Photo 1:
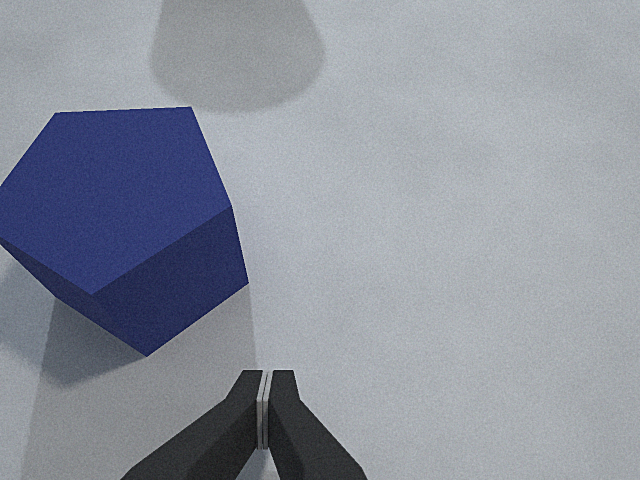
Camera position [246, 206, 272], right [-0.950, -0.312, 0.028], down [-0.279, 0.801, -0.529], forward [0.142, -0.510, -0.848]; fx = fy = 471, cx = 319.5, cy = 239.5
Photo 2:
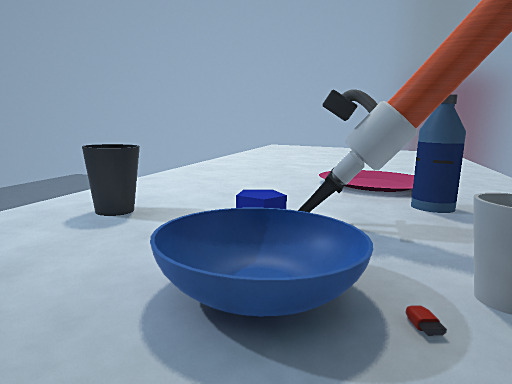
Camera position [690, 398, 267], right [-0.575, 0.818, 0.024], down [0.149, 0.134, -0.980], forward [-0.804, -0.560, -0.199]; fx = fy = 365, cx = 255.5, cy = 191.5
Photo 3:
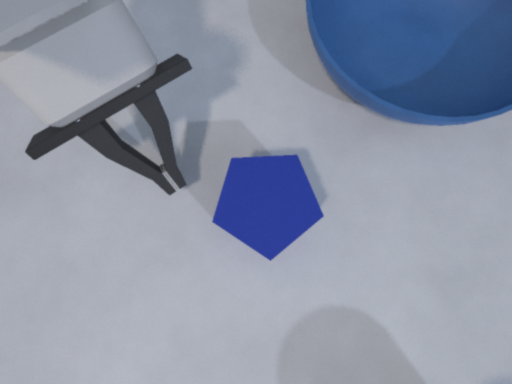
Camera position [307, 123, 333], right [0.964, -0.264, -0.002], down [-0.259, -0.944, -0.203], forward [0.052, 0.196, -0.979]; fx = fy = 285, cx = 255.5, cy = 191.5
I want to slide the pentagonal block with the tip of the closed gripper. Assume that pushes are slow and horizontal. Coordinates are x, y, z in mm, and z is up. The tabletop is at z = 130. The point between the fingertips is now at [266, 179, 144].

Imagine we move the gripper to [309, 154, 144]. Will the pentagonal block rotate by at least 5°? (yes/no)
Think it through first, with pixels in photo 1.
The push goes from [268, 392] to [167, 267].
In photo 1, it goes mostly up.
The center of mass is at [136, 227]. Projected to the push's height, it's at [144, 241].
The push's line passes through the center of mass.
Pushing up, through the center of mass, slides it with almost no turn.
Answer: no

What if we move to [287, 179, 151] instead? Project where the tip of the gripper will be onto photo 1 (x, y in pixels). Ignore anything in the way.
[191, 359]

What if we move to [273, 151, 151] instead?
[278, 282]

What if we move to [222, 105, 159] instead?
[487, 192]

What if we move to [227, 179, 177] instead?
[444, 414]

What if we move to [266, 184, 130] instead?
[264, 422]
